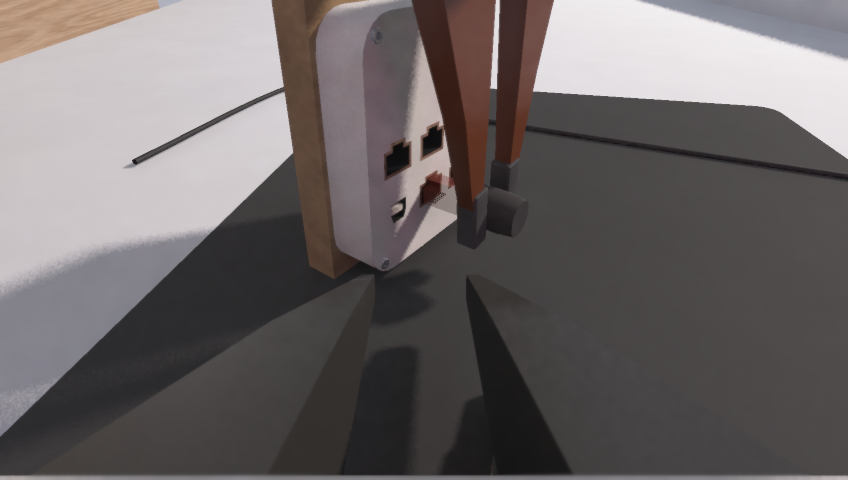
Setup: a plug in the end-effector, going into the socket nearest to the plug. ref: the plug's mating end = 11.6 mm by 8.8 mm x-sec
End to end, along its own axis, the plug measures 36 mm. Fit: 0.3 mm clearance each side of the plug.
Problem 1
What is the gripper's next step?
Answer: Turn the plug 6.5° clockwise, as seen from its back end. Move the plug 0.7 mm down in the image. Then guide it straight in.
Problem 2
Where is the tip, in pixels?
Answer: (431, 188)
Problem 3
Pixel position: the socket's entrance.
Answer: (430, 189)
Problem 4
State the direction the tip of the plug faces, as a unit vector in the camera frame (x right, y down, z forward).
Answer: [-0.81, -0.33, 0.49]
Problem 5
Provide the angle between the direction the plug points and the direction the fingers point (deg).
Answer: 90.0°
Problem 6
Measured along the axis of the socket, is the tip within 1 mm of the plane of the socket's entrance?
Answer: yes
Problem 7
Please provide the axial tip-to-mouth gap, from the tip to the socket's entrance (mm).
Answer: 0.1 mm
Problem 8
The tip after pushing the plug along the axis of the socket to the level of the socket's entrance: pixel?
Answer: (431, 188)
